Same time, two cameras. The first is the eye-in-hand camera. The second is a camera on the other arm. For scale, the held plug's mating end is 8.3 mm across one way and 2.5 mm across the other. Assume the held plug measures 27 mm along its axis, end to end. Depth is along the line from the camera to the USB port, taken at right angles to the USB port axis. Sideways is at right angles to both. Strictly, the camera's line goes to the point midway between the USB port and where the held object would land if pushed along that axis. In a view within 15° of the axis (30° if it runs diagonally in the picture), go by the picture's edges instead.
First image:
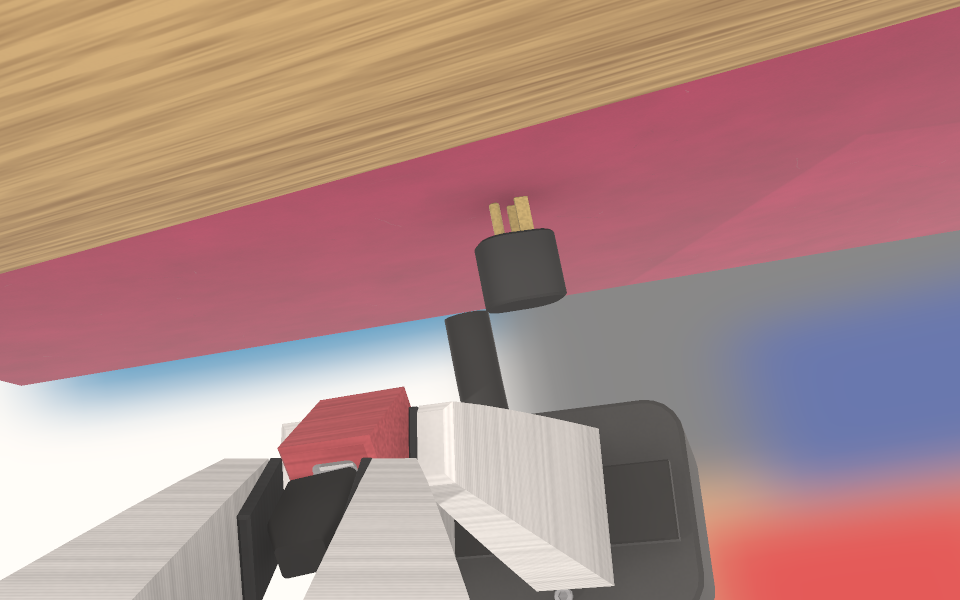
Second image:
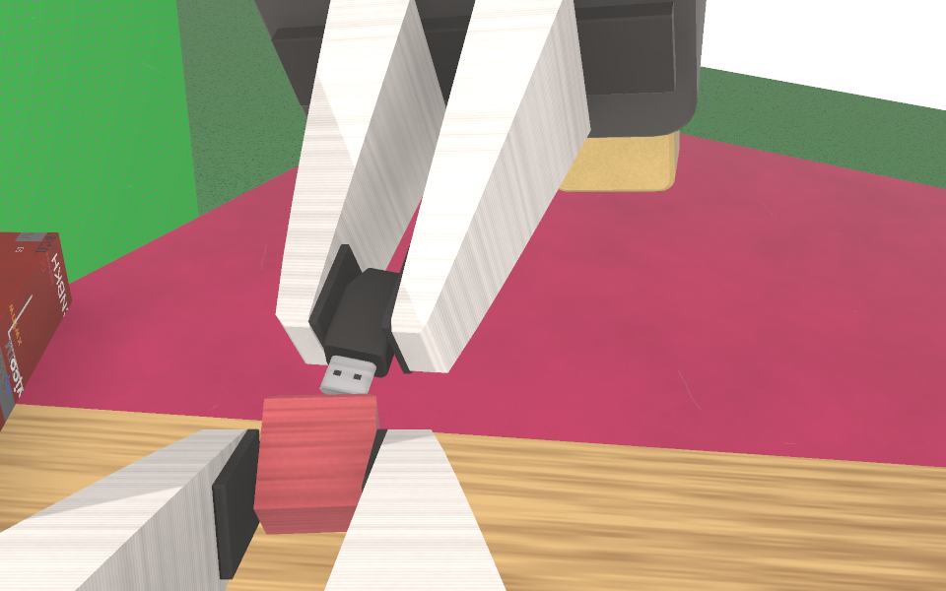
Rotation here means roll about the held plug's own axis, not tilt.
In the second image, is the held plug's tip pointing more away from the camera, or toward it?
Toward
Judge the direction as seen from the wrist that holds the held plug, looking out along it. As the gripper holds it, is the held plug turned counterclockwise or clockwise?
Counterclockwise
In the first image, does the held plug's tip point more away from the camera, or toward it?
Away
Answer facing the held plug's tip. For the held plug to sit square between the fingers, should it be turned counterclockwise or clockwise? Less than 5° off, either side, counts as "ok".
Counterclockwise
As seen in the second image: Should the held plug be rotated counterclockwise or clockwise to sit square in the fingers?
Counterclockwise
